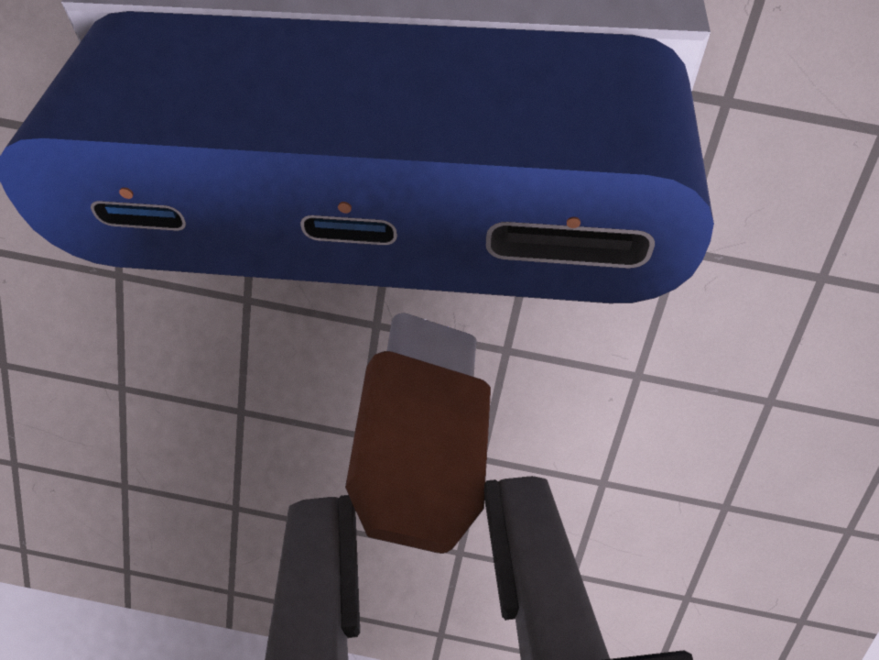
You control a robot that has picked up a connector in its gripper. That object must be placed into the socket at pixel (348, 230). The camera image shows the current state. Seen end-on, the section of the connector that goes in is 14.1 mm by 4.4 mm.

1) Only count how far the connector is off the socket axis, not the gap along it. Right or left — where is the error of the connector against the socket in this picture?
Right
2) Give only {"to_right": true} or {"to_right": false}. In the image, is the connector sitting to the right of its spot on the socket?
{"to_right": true}
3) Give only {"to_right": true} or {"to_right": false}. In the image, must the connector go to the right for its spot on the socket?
{"to_right": false}
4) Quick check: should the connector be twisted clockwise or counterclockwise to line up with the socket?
counterclockwise
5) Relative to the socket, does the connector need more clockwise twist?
No.
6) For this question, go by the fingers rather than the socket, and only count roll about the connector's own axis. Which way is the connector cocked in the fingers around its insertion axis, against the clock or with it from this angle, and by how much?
With the clock, 24°
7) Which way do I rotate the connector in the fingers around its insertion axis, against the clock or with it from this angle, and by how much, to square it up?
Against the clock, 24°
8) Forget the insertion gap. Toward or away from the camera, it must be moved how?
Toward the camera
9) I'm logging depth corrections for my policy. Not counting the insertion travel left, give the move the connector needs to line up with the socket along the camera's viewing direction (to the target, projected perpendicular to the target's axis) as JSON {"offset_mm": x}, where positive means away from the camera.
{"offset_mm": -7.5}
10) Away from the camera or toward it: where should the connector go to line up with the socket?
Toward it
